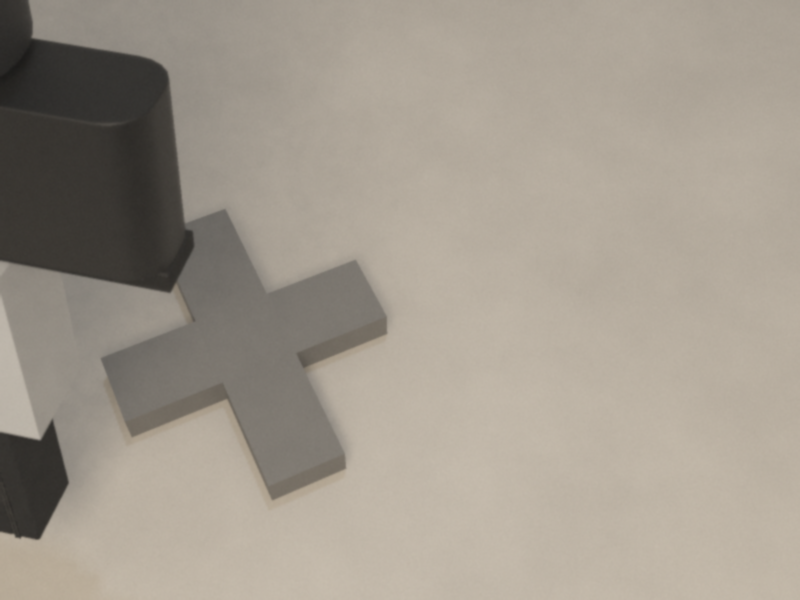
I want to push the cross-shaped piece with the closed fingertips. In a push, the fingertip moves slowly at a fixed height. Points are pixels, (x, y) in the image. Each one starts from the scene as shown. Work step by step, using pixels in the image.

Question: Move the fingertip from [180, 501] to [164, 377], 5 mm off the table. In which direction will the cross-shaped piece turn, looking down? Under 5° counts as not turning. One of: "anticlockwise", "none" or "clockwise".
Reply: Center of mass: [247, 345]
Looking along the push, its line passes 31 mm left of the center of mass.
Pushing on the left turns it clockwise.
Answer: clockwise

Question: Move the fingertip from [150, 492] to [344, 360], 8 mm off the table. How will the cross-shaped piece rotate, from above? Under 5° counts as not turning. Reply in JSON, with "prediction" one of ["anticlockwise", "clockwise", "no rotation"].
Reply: Center of mass: [247, 345]
Looking along the push, its line passes 28 mm right of the center of mass.
Pushing on the right turns it counterclockwise.
Answer: {"prediction": "anticlockwise"}
